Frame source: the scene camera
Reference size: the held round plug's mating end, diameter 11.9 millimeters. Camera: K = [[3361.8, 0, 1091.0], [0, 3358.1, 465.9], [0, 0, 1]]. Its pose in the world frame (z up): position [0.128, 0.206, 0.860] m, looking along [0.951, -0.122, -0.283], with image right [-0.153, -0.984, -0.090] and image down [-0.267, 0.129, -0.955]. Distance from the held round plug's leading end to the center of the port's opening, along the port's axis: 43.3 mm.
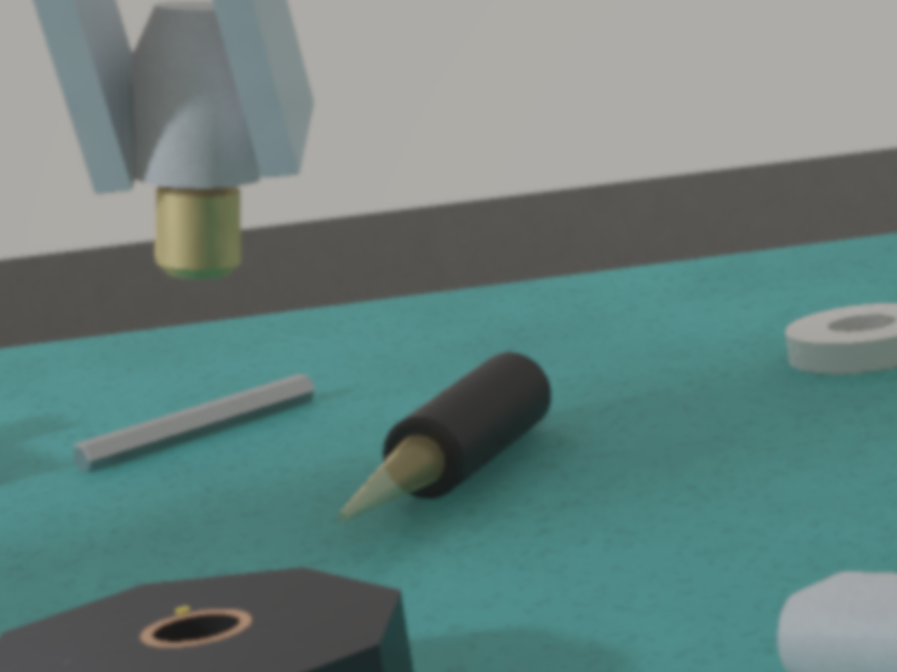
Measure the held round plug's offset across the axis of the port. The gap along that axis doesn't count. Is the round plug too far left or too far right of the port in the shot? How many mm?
Right, 8.7 mm

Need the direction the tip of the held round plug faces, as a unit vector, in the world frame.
[-0.03, 0.15, -0.99]

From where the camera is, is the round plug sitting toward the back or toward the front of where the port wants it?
back

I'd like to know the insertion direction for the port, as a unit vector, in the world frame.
[0.00, 0.00, -1.00]

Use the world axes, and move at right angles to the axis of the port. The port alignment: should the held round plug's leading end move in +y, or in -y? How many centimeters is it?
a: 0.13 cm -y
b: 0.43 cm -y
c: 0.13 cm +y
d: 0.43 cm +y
d

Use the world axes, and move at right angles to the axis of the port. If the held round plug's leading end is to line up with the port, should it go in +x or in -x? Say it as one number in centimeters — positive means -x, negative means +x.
3.21

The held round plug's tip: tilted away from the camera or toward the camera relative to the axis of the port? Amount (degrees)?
0°
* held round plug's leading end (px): (198, 273)
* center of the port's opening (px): (196, 628)
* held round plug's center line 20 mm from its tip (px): (197, 136)
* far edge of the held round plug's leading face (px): (197, 268)
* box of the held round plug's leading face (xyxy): [169, 268, 228, 279]
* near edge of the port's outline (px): (198, 640)
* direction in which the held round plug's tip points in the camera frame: [-0.05, 0.97, 0.23]
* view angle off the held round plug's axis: 79°
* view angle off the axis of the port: 73°
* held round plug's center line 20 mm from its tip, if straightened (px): (175, 138)
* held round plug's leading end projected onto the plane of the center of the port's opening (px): (247, 556)
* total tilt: 9°
